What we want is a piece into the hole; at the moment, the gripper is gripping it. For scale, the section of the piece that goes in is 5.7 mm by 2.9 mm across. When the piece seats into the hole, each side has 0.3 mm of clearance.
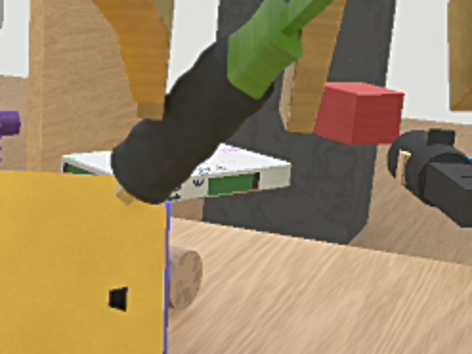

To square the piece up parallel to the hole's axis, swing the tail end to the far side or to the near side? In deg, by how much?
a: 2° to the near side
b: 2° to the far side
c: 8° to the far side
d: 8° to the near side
b
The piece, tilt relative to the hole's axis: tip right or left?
left
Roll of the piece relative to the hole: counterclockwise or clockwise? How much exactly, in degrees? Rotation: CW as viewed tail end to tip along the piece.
clockwise, 3°
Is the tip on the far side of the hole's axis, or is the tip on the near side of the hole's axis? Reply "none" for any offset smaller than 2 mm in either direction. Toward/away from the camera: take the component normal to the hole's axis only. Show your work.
Tip at (122, 192), hole at (117, 298)
Gap along the axis ≈ 23.0 mm
Pushed straight in, it lands at (119, 274)
Its miss has a component of 24.8 px to the far side
Scale that way ≈ 3.74 px/mm
Offset = 24.8 / 3.74 = 6.6 mm
Answer: far side
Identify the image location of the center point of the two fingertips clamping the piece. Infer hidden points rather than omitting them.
(223, 114)
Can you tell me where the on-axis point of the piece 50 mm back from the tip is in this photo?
(303, 6)
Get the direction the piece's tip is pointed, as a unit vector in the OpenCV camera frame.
[-0.53, 0.51, 0.68]
